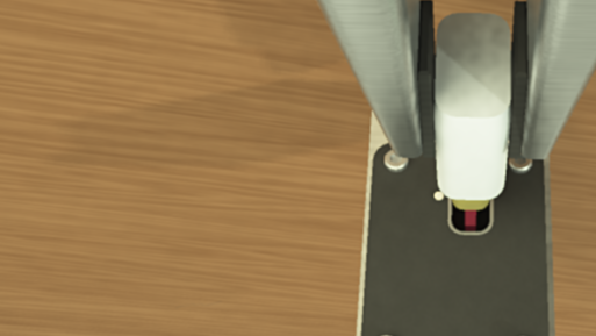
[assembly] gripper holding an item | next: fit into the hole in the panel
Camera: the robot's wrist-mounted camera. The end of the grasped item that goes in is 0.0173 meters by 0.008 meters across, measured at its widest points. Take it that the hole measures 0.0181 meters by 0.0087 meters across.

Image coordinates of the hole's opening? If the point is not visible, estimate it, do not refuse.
(470, 196)
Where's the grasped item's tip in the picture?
(471, 172)
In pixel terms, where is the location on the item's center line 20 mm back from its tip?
(471, 130)
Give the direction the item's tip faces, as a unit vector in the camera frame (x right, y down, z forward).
[-0.02, 0.35, 0.94]
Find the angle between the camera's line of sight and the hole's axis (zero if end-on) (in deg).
30
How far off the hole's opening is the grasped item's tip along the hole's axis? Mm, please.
11 mm
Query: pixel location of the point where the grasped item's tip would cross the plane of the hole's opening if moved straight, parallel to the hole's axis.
(470, 198)
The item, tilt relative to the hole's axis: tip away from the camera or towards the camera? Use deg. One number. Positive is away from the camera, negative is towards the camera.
7
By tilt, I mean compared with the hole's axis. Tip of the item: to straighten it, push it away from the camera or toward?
Toward
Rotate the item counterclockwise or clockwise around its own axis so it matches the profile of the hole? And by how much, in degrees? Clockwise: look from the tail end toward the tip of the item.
0°
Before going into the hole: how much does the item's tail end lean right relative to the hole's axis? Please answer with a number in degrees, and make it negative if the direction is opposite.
0
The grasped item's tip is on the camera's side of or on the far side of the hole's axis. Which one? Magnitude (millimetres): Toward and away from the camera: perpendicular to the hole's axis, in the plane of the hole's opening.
0 mm
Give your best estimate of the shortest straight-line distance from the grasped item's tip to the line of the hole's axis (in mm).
0
